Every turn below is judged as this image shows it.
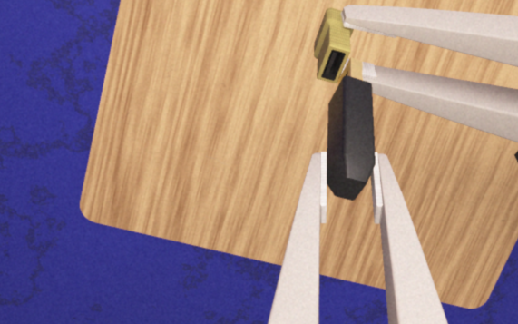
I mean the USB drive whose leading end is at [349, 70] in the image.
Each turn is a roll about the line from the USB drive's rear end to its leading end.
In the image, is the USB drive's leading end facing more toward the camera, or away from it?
Away

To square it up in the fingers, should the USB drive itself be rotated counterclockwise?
Yes

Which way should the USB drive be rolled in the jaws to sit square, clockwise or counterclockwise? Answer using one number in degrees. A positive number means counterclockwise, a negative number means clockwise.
21
